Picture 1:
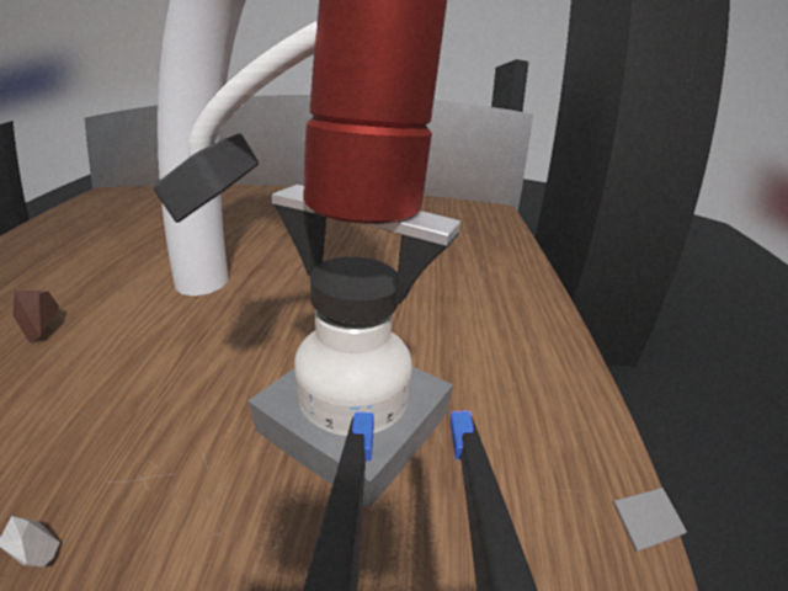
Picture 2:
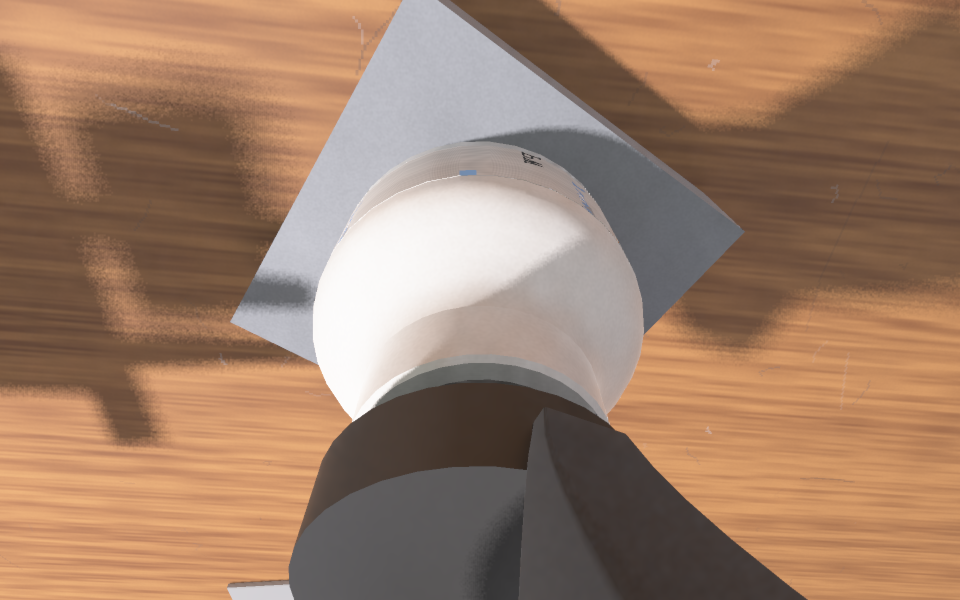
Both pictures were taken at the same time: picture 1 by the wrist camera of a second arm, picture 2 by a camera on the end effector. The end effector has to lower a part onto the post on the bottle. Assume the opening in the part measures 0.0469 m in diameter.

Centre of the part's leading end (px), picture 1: [354, 298]
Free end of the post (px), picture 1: [353, 309]
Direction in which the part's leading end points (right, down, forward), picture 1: [-0.11, 0.85, 0.52]
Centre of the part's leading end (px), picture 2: [480, 504]
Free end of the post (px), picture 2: [481, 467]
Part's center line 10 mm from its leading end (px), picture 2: [479, 563]
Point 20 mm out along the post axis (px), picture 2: [482, 576]
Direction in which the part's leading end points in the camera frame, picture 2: [0.00, -0.54, 0.84]
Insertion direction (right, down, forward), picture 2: [-0.02, -0.50, 0.87]
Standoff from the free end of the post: 8 mm
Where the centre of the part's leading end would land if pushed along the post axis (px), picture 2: [480, 468]
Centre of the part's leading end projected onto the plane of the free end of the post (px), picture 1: [354, 309]

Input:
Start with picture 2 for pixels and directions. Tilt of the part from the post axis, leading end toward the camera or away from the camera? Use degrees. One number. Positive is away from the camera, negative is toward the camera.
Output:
-2

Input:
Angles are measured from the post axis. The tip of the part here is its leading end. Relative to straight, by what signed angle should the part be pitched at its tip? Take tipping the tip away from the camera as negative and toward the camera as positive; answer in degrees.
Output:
-2°

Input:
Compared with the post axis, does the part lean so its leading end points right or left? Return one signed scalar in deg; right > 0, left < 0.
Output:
1
